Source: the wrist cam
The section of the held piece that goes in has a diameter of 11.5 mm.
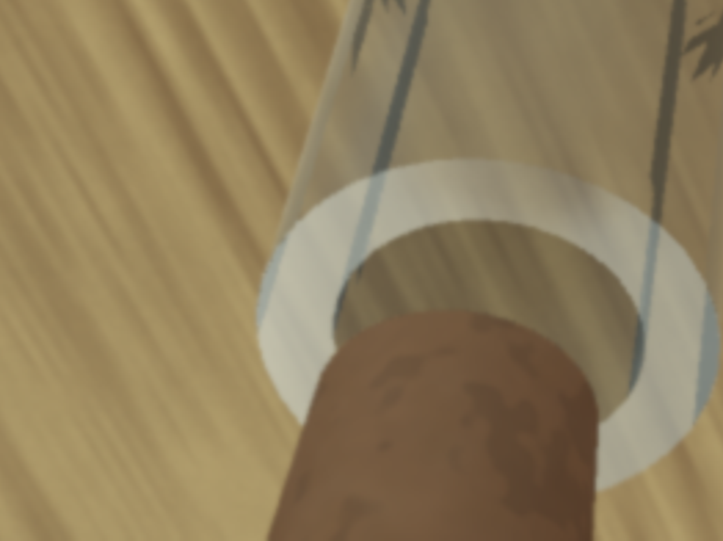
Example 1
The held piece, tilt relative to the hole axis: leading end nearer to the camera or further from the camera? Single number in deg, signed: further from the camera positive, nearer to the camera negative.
0

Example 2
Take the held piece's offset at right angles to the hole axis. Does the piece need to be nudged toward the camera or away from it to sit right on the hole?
Away from it

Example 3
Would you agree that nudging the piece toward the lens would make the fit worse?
Yes

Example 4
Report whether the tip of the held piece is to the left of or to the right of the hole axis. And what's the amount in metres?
Left, 0.001 m

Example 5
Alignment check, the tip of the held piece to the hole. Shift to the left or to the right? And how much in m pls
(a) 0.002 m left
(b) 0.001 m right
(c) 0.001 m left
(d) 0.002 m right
b

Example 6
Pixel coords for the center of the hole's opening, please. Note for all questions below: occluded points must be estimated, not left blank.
(489, 339)

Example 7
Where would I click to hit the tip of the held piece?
(456, 416)

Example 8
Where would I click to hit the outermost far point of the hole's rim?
(466, 450)

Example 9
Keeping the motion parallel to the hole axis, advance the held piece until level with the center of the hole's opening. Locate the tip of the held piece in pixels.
(487, 266)

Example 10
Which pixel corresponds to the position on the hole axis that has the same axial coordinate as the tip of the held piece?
(459, 491)
